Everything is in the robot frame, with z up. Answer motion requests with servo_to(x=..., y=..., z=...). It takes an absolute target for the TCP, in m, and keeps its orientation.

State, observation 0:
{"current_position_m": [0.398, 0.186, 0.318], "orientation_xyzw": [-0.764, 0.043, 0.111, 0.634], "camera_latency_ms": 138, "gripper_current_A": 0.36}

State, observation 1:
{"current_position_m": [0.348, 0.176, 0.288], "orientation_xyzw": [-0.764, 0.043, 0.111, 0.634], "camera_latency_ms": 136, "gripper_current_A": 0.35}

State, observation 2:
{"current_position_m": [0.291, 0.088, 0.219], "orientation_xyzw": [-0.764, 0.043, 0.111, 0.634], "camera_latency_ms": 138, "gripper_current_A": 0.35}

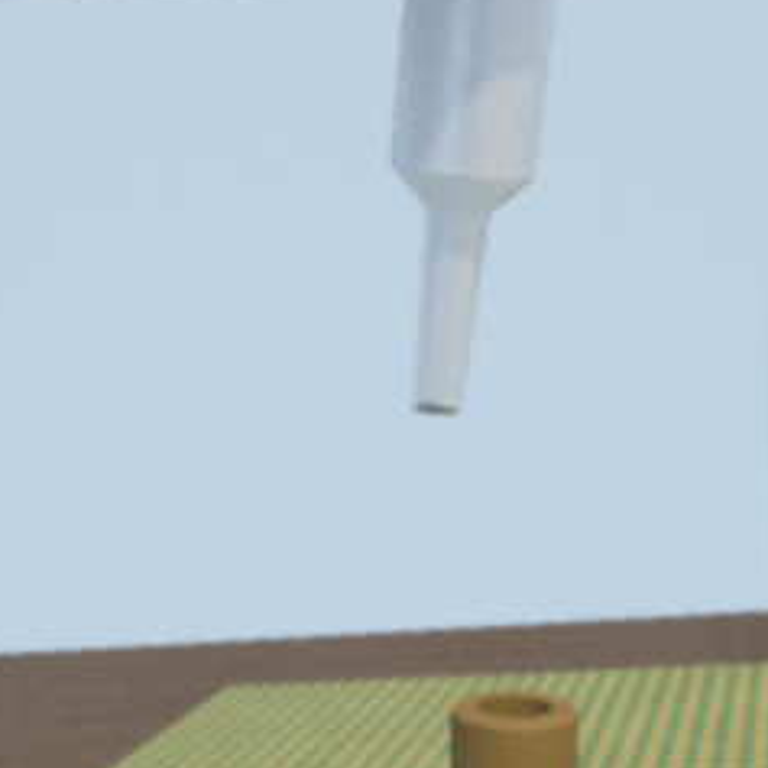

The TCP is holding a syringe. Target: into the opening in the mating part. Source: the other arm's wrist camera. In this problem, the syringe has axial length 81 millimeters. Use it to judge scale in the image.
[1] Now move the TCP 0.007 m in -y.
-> servo_to(x=0.291, y=0.081, z=0.219)
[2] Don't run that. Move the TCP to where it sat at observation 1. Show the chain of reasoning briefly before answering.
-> Now at [0.291, 0.088, 0.219]
Move by [0.057, 0.088, 0.069]
x: 0.291 + 0.057 = 0.348
y: 0.088 + 0.088 = 0.176
z: 0.219 + 0.069 = 0.288
Answer: servo_to(x=0.348, y=0.176, z=0.288)
